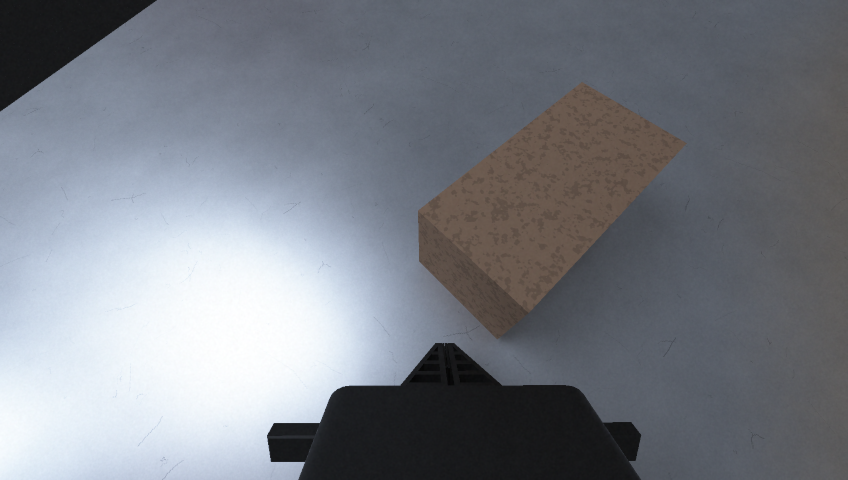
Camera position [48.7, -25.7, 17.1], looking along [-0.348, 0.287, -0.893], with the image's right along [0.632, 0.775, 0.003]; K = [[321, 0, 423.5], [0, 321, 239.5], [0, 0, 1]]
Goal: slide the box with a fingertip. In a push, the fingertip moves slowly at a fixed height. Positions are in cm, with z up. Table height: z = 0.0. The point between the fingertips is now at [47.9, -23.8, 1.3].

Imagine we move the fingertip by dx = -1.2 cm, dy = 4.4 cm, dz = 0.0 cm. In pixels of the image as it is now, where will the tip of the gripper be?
[493, 281]

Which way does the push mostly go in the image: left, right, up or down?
up

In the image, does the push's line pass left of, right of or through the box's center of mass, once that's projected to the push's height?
Through it

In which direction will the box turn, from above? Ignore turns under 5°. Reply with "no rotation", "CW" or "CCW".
no rotation

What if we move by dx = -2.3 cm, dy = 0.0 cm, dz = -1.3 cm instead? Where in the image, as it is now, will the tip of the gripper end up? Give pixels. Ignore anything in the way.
[413, 324]

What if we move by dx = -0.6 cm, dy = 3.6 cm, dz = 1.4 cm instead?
[497, 291]
